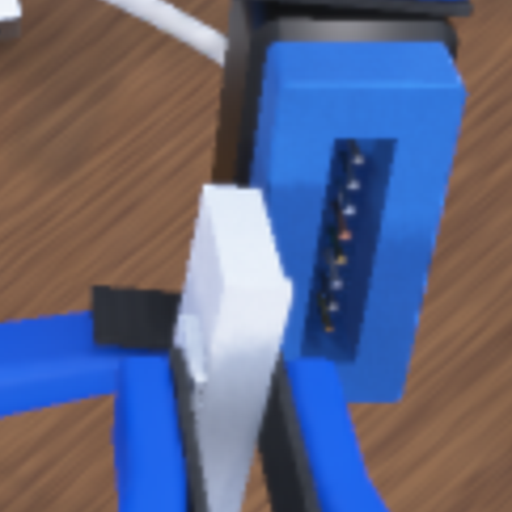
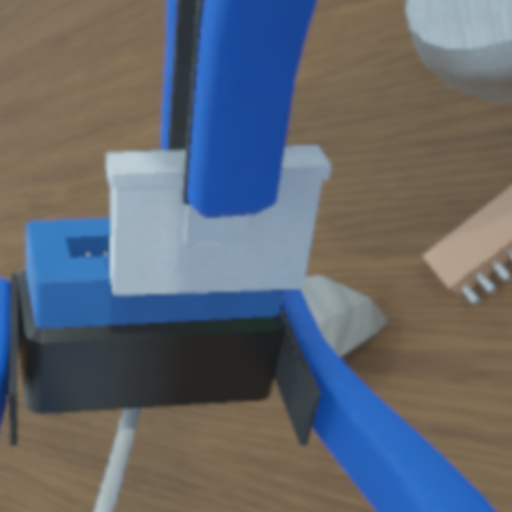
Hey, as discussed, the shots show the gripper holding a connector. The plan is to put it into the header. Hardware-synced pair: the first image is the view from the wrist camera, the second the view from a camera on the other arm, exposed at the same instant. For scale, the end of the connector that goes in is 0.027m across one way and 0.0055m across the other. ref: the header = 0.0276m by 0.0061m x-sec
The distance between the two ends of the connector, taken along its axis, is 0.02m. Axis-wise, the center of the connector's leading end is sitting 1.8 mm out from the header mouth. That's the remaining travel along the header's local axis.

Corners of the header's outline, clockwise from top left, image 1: (334, 138), (397, 138), (355, 362), (298, 362)

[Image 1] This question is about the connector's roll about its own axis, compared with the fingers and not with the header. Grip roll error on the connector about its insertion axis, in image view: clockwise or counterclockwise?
clockwise

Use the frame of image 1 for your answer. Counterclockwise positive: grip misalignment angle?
-5°

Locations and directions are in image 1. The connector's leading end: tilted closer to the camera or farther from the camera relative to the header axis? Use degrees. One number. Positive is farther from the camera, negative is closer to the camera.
2
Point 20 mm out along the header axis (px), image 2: (165, 129)
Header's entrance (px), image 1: (345, 256)

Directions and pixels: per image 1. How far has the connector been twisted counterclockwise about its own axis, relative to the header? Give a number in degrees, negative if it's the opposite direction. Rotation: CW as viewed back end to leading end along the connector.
-5

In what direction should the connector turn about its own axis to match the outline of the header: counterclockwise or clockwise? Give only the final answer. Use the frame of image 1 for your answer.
Counterclockwise

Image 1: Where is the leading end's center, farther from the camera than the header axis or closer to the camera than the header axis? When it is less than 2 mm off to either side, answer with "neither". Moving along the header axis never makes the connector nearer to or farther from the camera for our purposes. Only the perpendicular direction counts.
neither

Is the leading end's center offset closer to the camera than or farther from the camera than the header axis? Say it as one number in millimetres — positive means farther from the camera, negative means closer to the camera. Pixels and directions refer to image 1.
0.2
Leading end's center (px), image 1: (208, 299)

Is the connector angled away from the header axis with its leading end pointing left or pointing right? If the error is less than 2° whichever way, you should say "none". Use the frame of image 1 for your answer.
none
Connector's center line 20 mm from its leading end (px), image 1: (230, 415)
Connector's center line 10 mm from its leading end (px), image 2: (209, 223)
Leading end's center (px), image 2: (204, 282)
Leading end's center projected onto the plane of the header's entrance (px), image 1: (206, 289)
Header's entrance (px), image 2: (152, 243)
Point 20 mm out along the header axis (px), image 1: (381, 375)
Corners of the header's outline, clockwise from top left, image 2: (65, 237), (231, 229), (242, 249), (70, 258)
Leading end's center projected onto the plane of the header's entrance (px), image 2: (202, 292)

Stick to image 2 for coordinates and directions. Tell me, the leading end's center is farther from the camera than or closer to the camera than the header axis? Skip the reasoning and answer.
Closer

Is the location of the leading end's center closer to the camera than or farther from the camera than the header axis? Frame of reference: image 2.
Closer
